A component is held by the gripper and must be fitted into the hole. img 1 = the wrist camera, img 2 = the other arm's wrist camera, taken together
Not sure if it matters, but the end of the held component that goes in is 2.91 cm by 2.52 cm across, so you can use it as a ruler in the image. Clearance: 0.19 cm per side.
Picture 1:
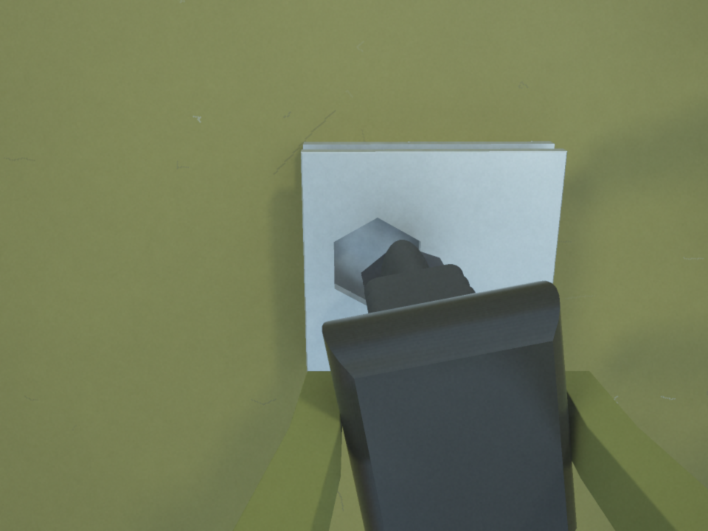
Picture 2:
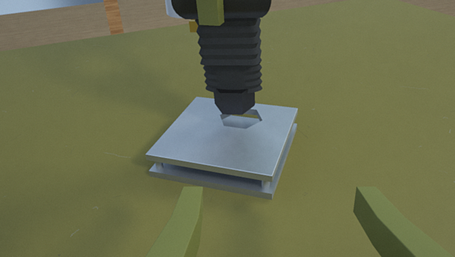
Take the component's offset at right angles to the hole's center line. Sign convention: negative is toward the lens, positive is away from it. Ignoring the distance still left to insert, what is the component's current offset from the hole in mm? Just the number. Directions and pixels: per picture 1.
3.0
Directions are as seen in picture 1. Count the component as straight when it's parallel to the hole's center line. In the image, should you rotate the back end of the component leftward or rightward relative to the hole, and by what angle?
Leftward, 3°
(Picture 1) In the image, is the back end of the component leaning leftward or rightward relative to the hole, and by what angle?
Rightward, 3°
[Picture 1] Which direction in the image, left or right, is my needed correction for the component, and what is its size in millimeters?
Left, 7.3 mm
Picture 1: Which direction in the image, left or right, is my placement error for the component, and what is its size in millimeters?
Right, 7.3 mm
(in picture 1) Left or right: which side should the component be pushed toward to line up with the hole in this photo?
left
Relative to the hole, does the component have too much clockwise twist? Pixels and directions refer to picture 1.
No.
